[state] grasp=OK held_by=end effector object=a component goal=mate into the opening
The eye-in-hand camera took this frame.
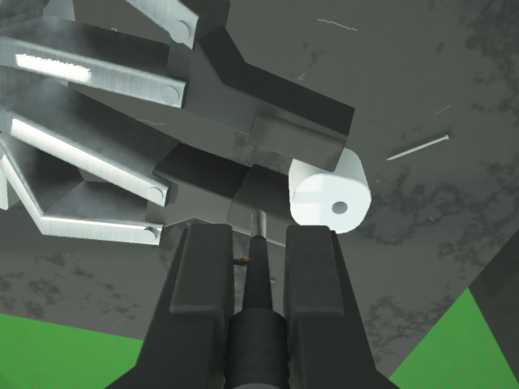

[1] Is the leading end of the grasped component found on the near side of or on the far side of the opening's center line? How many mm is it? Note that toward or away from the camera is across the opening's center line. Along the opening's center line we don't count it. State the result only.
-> near side, 5 mm
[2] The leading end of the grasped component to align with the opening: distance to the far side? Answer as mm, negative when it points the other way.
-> 5
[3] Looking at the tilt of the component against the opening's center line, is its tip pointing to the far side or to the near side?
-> near side
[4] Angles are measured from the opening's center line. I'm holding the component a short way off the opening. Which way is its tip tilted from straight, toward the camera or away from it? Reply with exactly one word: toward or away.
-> toward
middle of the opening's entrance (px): (339, 207)
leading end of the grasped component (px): (258, 215)
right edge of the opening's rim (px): (347, 207)
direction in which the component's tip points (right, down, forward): [0.00, -0.62, 0.79]
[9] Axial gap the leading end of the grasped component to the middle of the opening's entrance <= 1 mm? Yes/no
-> no
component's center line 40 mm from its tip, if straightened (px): (254, 361)
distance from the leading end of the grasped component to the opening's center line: 20 mm
